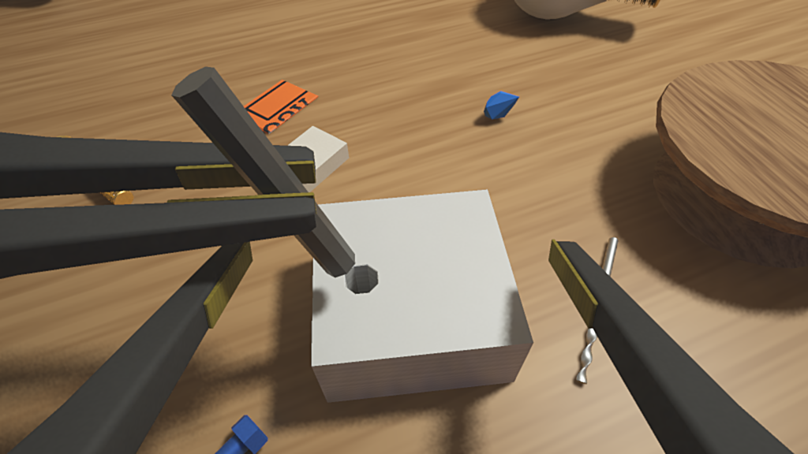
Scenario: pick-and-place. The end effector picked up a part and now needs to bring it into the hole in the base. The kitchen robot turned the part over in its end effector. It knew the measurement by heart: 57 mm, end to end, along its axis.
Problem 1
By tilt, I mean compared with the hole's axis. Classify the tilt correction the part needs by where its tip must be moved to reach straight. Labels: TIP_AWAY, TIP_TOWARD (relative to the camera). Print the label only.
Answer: TIP_AWAY

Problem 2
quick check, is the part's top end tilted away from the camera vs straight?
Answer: yes

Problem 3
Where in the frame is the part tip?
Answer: x=340, y=263

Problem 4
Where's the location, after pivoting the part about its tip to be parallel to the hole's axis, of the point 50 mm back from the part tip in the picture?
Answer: x=307, y=105

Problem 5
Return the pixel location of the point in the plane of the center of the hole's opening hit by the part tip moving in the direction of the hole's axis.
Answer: x=346, y=289

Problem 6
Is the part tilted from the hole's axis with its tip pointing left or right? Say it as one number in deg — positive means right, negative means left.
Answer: 19

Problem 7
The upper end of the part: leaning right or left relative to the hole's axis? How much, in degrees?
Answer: left, 19 degrees

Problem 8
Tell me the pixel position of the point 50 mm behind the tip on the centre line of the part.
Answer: x=218, y=112

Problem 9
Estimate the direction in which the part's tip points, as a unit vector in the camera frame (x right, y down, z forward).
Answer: [0.37, 0.62, 0.70]

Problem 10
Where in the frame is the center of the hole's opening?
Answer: x=361, y=278

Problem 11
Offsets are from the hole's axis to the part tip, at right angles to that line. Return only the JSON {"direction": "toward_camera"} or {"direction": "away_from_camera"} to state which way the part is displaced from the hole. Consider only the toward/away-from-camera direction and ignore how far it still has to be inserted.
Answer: {"direction": "toward_camera"}

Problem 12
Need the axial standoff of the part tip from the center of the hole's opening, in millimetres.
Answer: 13 mm
